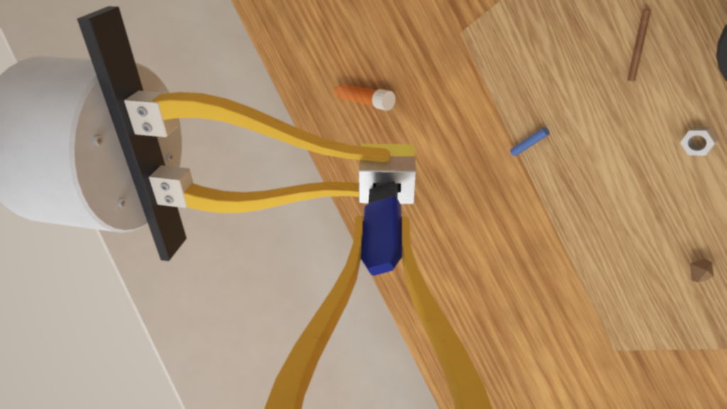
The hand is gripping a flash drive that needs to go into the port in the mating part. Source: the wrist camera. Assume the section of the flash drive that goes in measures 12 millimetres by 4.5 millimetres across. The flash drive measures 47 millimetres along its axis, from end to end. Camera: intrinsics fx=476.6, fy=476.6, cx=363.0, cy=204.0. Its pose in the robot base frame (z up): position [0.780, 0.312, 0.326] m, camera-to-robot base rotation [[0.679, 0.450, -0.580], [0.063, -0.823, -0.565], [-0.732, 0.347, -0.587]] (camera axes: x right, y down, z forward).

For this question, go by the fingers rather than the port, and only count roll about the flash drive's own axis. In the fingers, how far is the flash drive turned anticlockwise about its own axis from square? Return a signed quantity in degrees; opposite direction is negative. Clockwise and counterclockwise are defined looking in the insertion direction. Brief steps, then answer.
Across its tip, its midline runs from [370, 192] to [396, 184]
Square in the fingers, that would run from [369, 188] to [397, 188]
So it's rolled about 25° anticlockwise
So: 25
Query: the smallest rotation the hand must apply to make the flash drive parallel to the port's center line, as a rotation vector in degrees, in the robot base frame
[-3, 0, 3]
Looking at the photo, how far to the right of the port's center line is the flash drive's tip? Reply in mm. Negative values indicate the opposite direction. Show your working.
Tip at [383, 188], port at [386, 187]
Gap along the axis ≈ 0.5 mm
Pushed straight in, it lands at [383, 187]
Its miss has a component of 3.6 px to the left
Scale that way ≈ 2.29 px/mm
Offset = 3.6 / 2.29 = 1.6 mm
So: -1.6
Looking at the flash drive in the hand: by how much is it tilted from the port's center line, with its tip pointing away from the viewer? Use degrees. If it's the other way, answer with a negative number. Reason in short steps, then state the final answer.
If it were straight, the flash drive would be seen about 34° from end-on
It's seen about 38° from end-on
Its tail end leans 38 - 34 = 4° away from the viewer, so its tip points toward the viewer
So: -4
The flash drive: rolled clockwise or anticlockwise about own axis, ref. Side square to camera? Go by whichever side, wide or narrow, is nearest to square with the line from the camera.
Anticlockwise
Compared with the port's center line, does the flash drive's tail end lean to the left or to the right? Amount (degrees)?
1° left
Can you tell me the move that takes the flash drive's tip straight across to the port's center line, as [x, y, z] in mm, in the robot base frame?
[1.1, 0.1, -1.1]
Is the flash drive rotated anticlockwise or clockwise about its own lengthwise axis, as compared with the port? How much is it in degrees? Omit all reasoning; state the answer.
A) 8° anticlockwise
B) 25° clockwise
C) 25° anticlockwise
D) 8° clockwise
C
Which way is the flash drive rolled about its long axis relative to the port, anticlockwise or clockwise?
Anticlockwise
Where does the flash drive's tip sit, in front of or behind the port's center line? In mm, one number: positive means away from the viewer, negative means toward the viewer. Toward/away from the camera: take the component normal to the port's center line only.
0.0
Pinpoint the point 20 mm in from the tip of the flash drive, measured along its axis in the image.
[382, 219]
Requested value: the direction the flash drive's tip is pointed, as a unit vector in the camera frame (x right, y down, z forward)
[0.05, -0.64, 0.76]
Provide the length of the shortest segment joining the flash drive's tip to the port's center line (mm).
1.6
